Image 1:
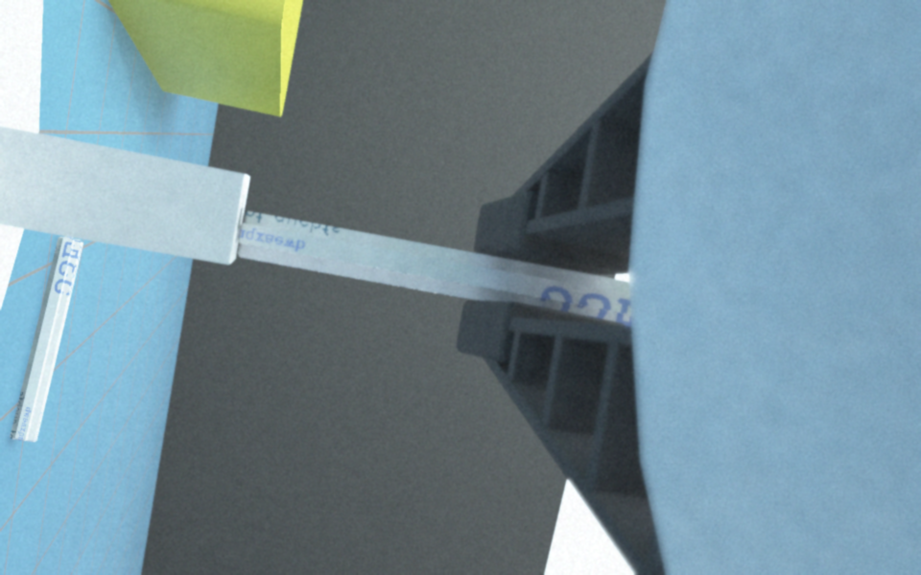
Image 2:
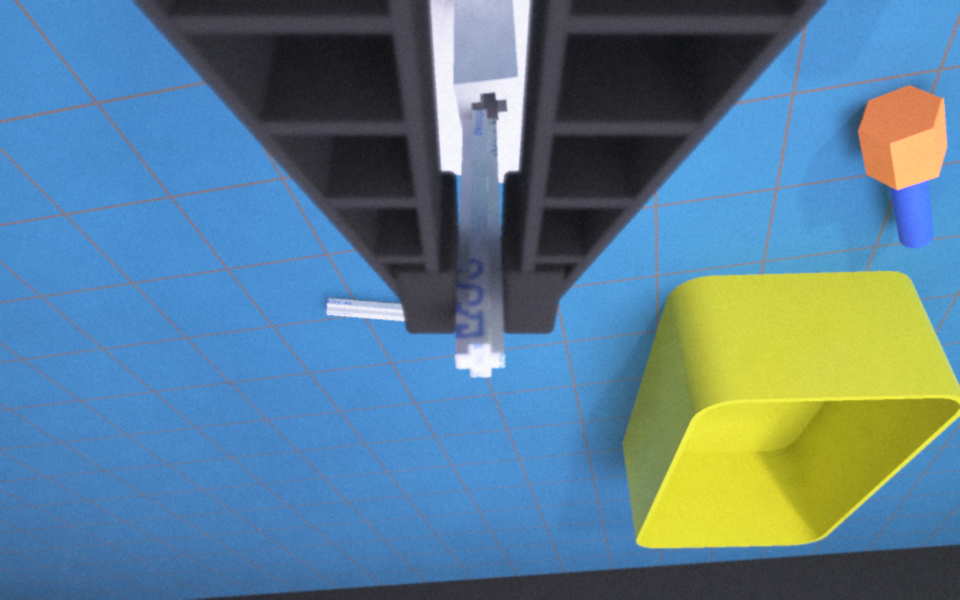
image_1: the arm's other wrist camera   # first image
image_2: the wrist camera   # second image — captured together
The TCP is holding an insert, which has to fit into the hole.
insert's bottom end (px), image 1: (243, 234)
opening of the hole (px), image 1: (239, 218)
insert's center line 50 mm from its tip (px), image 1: (545, 289)
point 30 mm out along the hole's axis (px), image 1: (425, 253)
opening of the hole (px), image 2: (489, 107)
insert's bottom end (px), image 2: (480, 124)
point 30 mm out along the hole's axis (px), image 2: (492, 210)
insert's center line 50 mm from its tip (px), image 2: (480, 279)
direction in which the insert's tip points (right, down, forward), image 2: [0.00, -0.70, 0.71]
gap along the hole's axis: 1 mm
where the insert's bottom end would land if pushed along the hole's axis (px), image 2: (479, 121)
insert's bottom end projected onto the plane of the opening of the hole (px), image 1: (238, 233)

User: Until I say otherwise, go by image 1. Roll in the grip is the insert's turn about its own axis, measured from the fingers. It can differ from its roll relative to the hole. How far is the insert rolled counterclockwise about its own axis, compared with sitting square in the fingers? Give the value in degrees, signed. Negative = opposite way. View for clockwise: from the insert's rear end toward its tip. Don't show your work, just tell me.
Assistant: 2

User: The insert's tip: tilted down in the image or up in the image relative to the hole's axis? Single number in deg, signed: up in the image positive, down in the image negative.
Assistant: 0

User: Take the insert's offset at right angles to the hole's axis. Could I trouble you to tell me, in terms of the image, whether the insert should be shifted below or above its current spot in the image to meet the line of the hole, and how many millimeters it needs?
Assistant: Above, 2 mm

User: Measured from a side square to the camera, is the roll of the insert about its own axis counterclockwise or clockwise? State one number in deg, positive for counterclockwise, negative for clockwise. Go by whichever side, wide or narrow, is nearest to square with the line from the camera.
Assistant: -2

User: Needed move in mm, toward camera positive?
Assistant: 4 mm

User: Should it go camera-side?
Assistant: Yes.

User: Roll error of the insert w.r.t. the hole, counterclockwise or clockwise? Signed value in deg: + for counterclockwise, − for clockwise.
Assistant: -5

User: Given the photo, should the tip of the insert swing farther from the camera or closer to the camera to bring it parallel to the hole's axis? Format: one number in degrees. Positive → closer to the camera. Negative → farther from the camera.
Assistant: 10

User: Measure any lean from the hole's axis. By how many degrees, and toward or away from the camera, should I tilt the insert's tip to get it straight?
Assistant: 10 degrees, toward the camera.

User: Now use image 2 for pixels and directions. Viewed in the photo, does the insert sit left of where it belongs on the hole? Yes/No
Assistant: Yes
